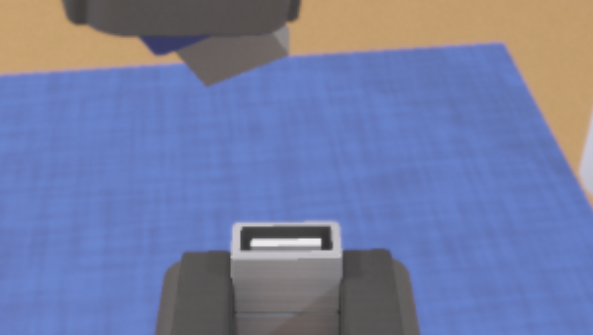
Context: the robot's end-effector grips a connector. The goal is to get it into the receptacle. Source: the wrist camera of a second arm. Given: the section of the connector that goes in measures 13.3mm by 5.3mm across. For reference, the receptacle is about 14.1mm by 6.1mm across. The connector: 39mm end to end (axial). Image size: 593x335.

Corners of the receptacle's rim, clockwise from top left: (241, 226), (331, 225), (333, 250), (239, 251)
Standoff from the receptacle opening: 29.6 mm
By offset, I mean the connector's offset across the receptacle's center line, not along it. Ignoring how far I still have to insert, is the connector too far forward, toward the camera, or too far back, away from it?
It's too far back.
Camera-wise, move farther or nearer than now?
Nearer
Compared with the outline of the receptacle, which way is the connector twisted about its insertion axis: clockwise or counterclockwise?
It's twisted clockwise.
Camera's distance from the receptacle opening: 14.3 cm
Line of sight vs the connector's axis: 51.8 deg
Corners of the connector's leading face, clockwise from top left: (208, 61), (290, 28), (290, 56), (206, 88)
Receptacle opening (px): (286, 238)
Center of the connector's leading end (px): (248, 58)
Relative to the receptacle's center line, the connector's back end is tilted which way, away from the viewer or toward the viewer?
Toward
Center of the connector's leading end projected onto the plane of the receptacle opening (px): (253, 226)
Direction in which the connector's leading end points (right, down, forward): [0.47, 0.58, 0.66]
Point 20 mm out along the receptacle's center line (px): (285, 127)
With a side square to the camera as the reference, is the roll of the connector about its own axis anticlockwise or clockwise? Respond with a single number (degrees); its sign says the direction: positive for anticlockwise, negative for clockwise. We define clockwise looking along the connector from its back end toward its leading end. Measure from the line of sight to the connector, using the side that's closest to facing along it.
-27.7
